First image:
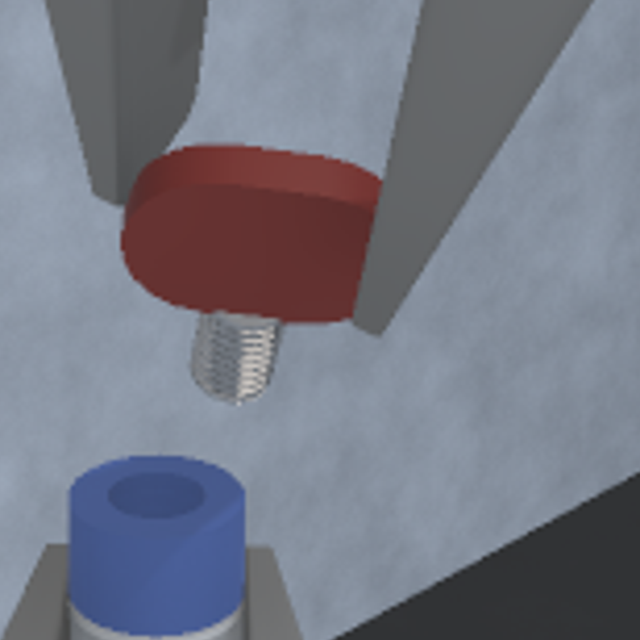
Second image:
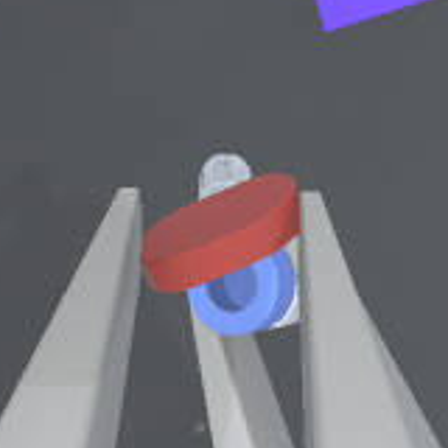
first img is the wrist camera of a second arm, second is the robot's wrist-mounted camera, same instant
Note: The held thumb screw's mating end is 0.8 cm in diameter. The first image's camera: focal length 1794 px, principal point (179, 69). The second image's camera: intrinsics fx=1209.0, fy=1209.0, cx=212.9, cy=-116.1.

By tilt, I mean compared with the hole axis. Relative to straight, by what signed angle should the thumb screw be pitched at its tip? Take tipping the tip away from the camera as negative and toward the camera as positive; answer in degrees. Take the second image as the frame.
+19.3°
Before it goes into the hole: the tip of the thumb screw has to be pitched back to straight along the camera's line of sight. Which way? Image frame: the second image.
Toward the lens
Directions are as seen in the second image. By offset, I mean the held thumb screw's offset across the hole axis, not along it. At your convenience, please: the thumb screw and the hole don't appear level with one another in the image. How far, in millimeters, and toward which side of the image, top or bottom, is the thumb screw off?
Toward the top, 15.9 mm
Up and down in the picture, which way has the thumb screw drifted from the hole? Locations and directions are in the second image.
Up
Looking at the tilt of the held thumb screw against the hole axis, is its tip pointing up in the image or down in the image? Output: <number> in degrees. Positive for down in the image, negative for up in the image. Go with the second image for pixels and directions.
-24.8
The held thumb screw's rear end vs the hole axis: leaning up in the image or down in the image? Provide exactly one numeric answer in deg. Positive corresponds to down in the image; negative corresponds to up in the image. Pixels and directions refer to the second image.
+24.8
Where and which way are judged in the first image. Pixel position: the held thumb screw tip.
(230, 370)
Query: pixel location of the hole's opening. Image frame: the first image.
(156, 494)
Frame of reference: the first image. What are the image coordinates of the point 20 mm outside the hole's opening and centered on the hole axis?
(156, 274)
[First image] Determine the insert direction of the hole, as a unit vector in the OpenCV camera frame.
[0.00, 0.97, 0.24]
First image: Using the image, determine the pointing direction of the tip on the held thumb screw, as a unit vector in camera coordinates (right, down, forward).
[-0.13, 0.71, 0.69]
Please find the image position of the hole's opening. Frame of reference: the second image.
(231, 283)
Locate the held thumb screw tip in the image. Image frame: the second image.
(226, 176)
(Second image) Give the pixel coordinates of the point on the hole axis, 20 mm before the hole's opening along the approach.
(181, 288)
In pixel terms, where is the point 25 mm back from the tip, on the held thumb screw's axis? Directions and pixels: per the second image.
(220, 249)
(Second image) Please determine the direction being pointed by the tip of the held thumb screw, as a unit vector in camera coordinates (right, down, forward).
[0.04, -0.15, 0.99]
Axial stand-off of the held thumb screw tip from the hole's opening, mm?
5.2 mm
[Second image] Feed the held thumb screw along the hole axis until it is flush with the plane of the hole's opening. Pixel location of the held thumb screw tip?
(237, 177)
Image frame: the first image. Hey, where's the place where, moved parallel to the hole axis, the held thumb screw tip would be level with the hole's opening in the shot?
(229, 422)
